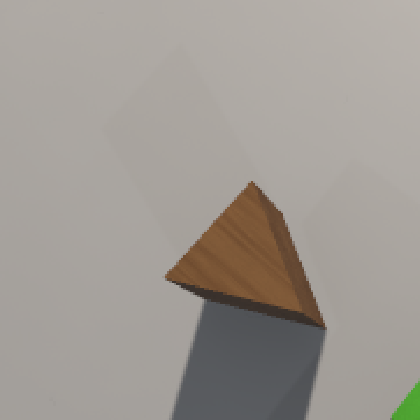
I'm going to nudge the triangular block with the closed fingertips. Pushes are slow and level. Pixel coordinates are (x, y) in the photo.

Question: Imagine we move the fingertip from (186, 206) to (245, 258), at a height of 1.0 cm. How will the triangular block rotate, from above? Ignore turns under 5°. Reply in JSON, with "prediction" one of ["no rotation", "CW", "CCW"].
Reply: {"prediction": "no rotation"}
